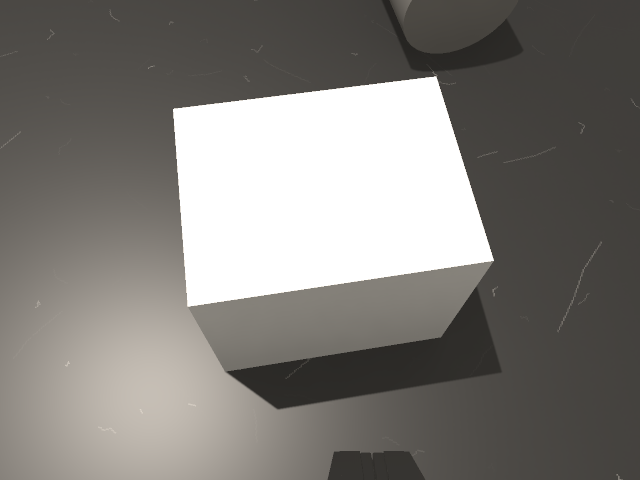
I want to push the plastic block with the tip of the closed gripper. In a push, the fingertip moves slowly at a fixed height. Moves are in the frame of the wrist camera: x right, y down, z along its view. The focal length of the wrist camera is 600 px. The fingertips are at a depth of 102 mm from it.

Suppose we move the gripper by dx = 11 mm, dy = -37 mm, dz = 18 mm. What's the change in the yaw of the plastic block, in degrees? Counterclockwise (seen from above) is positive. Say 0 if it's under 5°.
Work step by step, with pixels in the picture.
The push goes from (370, 475) to (421, 255).
In the picture, it goes mostly up.
The center of mass is at (322, 235).
The push's line passes right of the center of mass.
Pushing up, right of the center of mass, turns it counterclockwise.
Answer: 26
